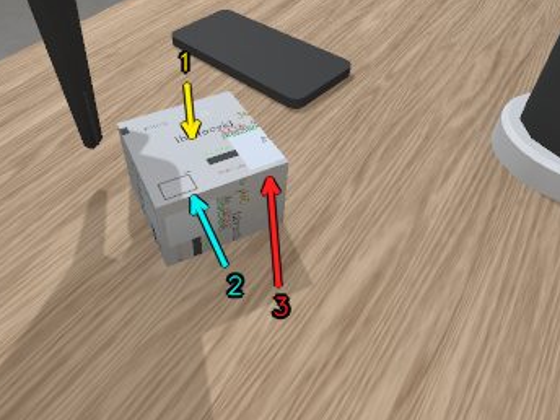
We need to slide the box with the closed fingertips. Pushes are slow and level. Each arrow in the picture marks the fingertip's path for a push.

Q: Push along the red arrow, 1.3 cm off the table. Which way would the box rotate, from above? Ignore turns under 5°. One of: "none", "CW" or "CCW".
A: CCW
